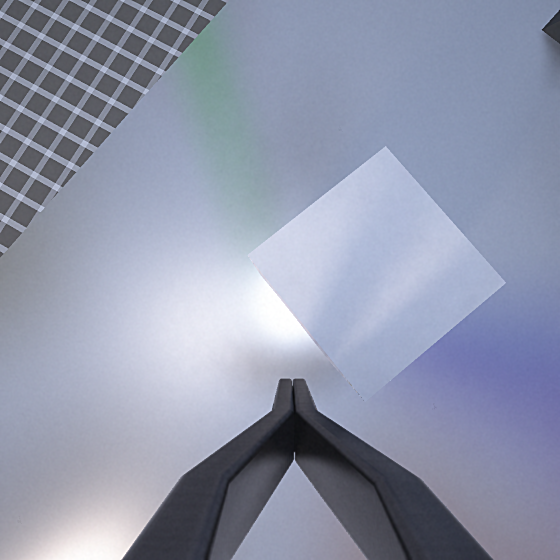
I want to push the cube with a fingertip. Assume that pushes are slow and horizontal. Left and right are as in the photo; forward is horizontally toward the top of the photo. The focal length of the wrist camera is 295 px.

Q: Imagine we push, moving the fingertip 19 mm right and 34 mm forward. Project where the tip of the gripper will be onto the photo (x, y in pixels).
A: (341, 306)

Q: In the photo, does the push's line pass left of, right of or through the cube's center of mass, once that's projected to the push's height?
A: Through it

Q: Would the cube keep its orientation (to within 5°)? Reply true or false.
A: true
